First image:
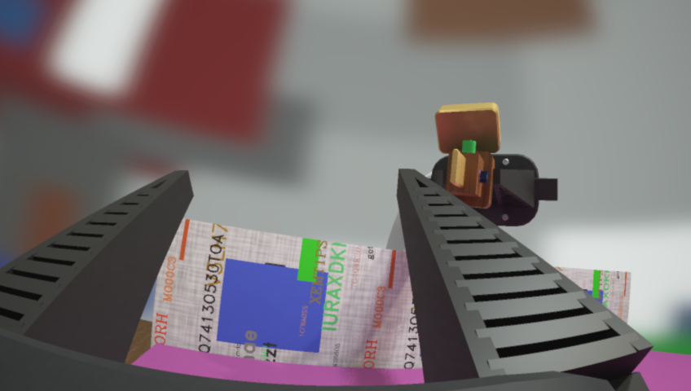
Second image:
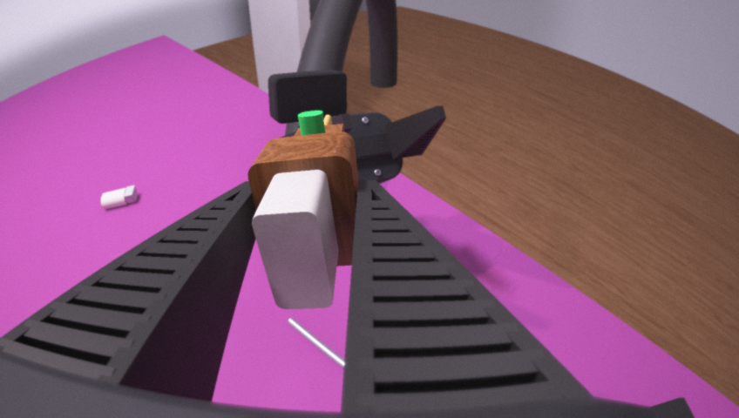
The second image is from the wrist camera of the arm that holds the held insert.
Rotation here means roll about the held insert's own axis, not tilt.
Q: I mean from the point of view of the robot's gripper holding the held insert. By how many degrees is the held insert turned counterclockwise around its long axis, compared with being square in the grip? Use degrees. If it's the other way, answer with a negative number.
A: 5

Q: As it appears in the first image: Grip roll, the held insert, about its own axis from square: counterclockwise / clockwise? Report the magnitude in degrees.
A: clockwise, 5°
